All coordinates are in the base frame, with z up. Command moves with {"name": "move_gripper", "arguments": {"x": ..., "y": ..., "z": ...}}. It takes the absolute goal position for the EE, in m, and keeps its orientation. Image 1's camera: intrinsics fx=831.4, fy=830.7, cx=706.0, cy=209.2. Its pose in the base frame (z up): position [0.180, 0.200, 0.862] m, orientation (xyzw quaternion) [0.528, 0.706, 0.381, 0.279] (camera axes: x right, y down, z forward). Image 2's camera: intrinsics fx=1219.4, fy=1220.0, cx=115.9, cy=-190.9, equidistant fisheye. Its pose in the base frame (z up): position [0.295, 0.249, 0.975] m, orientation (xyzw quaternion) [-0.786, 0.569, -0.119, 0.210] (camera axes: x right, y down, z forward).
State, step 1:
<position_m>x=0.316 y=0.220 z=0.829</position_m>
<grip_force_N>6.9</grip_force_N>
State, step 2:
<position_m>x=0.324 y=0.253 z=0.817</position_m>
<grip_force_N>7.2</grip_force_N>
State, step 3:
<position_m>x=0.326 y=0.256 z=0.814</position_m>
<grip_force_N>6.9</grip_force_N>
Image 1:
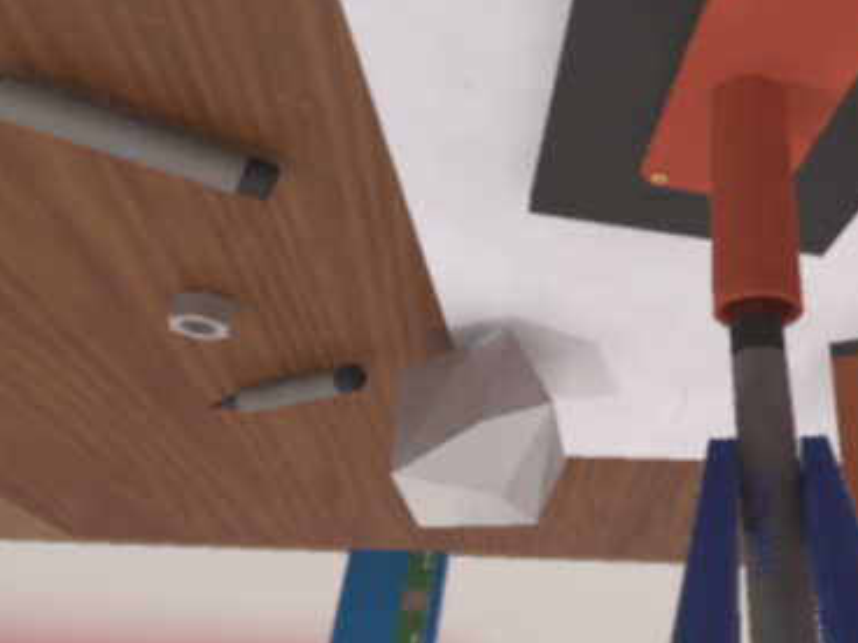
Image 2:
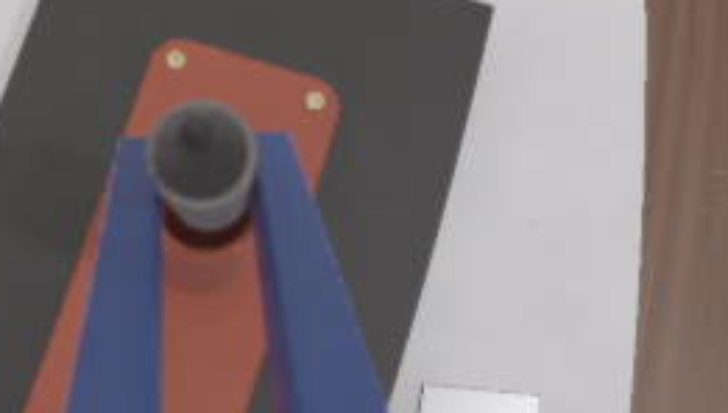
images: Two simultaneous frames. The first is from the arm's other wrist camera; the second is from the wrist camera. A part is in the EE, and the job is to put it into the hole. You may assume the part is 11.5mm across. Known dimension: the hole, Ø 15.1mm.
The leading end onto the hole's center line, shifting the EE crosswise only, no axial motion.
{"name": "move_gripper", "arguments": {"x": 0.325, "y": 0.256, "z": 0.814}}
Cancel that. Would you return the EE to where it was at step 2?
{"name": "move_gripper", "arguments": {"x": 0.324, "y": 0.253, "z": 0.817}}
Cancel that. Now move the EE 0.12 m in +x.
{"name": "move_gripper", "arguments": {"x": 0.446, "y": 0.256, "z": 0.814}}
